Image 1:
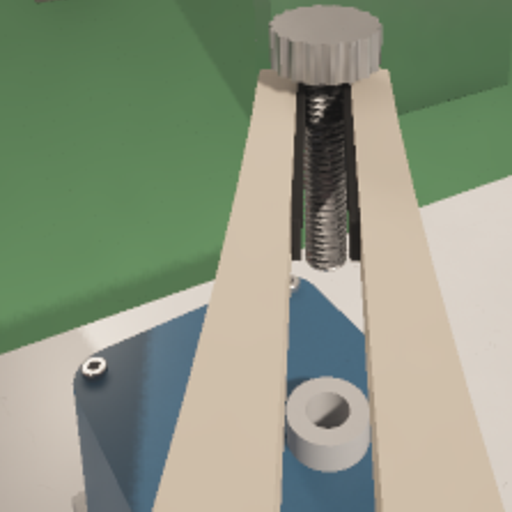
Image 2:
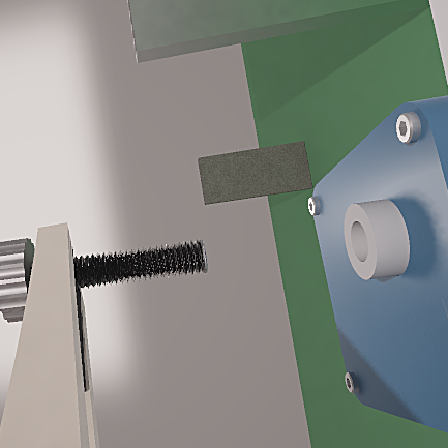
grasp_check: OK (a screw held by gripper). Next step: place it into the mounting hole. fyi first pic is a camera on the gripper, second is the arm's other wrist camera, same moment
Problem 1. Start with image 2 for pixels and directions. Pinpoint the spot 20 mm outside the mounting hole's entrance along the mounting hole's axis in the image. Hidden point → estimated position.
(261,254)

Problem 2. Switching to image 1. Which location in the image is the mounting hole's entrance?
(327,409)

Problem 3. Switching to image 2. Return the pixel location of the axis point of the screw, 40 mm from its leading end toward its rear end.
(31,278)

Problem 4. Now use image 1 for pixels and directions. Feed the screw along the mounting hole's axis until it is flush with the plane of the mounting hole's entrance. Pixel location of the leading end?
(327,396)

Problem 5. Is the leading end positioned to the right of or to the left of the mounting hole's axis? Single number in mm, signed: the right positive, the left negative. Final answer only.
-0.1

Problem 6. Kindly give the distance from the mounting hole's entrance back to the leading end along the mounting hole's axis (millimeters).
31.5 mm

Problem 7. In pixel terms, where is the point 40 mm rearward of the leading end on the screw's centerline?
(325,59)

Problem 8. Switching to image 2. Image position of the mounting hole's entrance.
(359,241)

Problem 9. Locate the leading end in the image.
(204,255)

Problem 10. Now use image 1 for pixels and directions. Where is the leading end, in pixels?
(325,258)

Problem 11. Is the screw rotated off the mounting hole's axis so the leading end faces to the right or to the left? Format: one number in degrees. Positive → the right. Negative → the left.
0

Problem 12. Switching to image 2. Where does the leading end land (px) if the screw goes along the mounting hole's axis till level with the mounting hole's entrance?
(352,235)

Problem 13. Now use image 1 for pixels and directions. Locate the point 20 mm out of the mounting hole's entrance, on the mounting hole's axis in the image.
(327,322)

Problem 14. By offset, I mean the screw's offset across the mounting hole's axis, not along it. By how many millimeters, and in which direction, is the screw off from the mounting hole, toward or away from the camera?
3.2 mm away from the camera

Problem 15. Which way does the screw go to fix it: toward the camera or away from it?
Toward the camera, 3.2 mm.
